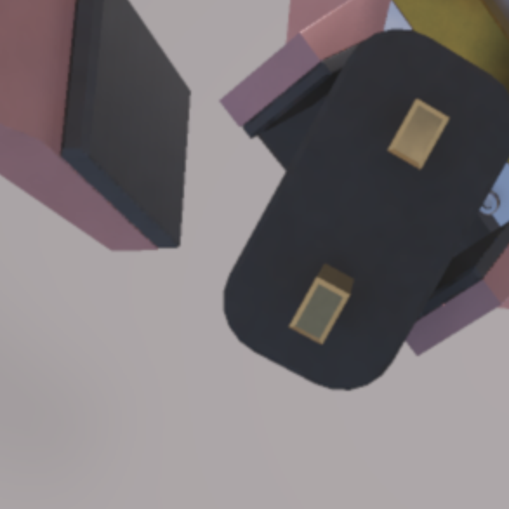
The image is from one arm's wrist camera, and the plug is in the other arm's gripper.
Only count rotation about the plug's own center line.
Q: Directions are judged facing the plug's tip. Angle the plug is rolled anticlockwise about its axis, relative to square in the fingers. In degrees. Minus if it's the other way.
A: 24
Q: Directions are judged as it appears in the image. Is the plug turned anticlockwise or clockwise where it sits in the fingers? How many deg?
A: Anticlockwise, 24°
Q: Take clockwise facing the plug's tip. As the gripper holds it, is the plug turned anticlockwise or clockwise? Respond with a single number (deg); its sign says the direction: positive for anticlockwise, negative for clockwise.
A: 24
